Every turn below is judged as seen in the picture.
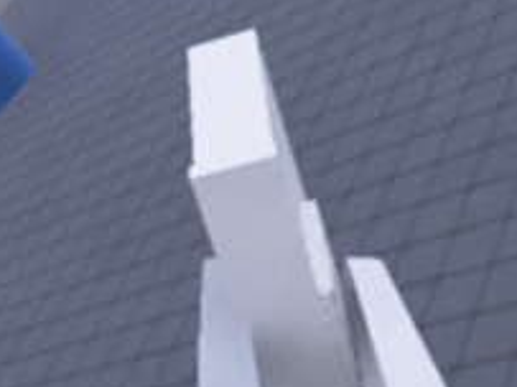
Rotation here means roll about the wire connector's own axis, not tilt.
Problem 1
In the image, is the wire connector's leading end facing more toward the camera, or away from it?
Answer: Away

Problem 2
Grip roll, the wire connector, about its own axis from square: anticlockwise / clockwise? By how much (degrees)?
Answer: Anticlockwise, 19°

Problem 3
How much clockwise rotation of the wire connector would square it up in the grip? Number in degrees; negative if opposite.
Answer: +19
